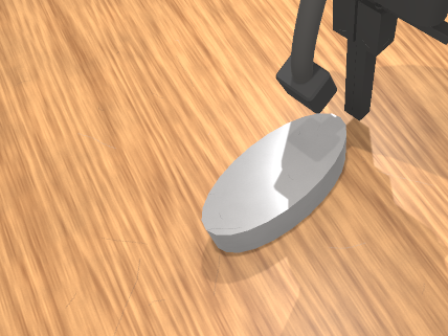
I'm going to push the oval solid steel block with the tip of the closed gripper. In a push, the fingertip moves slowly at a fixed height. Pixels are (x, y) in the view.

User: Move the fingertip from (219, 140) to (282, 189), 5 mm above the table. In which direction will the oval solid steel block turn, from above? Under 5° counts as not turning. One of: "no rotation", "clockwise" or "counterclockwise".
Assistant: no rotation
